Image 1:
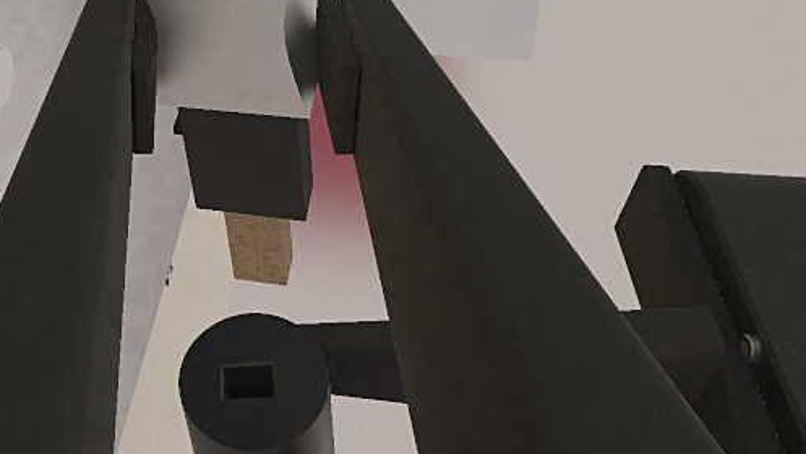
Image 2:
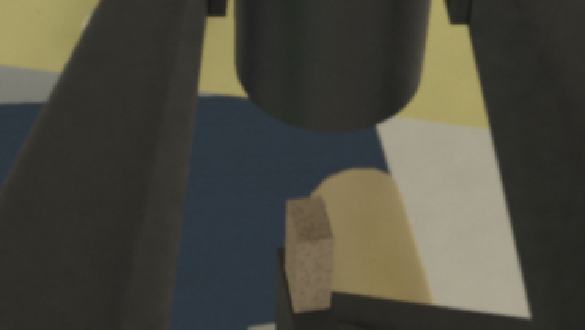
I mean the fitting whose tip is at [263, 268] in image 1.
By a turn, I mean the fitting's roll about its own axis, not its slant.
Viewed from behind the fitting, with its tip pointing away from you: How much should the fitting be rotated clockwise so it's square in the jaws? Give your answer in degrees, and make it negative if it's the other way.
-14
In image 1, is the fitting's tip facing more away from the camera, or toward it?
Away
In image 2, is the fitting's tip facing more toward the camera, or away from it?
Toward
